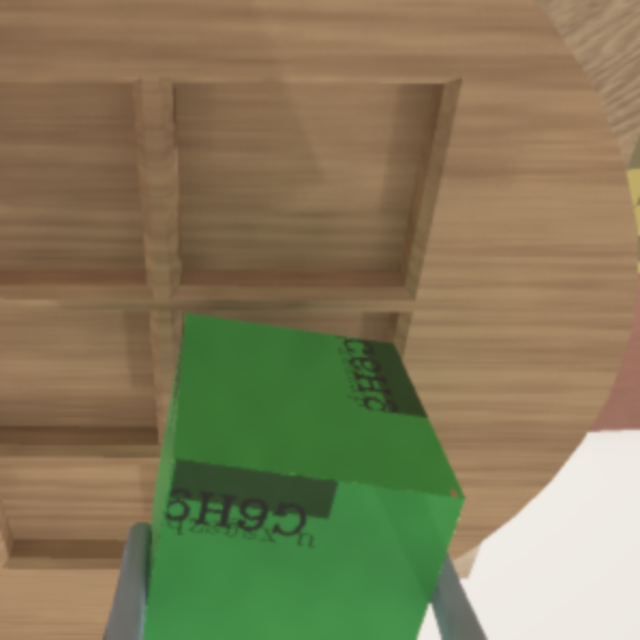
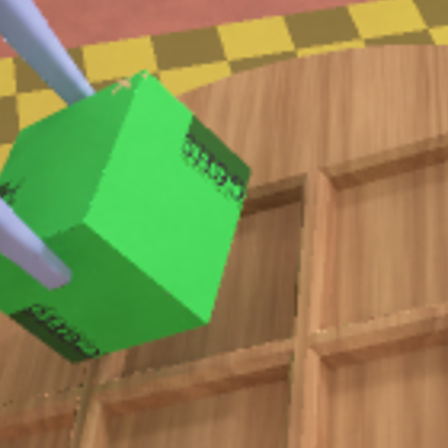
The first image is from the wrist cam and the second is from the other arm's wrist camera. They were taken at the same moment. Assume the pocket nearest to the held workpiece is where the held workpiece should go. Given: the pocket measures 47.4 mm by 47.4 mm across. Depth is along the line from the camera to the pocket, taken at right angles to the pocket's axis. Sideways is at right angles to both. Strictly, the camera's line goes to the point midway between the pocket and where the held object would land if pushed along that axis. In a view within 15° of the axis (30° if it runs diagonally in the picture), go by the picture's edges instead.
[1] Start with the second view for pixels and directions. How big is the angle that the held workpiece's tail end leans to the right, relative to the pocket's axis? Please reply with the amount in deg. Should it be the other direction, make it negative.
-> -11
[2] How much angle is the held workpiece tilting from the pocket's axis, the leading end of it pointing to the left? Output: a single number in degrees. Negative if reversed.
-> -11
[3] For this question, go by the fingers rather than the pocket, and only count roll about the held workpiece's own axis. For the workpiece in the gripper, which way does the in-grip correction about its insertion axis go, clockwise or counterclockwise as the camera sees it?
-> counterclockwise
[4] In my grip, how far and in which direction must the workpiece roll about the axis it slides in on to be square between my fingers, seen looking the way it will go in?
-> 9° counterclockwise
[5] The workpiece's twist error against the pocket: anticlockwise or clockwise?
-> The twist error is clockwise.
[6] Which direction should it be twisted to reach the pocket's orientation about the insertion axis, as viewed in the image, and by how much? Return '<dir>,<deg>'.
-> counterclockwise,9
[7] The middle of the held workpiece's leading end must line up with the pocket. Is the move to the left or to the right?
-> right
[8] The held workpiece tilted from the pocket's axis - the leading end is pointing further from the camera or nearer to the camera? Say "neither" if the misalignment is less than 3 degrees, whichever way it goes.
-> nearer
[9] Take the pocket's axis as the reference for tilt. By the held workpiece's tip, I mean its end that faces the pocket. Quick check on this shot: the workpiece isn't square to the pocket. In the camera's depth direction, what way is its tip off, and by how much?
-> Toward the camera, 8°
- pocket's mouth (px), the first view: (285, 391)
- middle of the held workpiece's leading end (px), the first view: (270, 416)
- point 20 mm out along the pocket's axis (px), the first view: (294, 475)
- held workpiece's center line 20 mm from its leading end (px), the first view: (279, 494)
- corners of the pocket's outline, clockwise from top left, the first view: (180, 317), (402, 318), (374, 454), (186, 453)
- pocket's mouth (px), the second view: (204, 273)
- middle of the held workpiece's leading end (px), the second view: (163, 266)
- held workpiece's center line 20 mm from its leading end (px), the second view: (104, 217)
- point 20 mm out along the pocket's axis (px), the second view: (165, 220)
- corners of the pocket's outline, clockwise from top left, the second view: (135, 225), (299, 179), (287, 332), (102, 375)
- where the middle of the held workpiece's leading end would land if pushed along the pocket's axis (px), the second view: (183, 292)
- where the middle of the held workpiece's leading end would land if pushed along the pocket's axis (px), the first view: (267, 376)
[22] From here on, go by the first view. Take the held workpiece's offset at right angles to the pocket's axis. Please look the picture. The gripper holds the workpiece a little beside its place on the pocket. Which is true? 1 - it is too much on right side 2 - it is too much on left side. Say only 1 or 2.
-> 2
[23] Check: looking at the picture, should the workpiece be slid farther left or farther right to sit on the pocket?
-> Farther right
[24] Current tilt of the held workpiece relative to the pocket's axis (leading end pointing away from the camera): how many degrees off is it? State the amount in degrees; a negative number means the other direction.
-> 14
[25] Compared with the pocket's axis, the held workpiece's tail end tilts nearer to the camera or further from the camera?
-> nearer
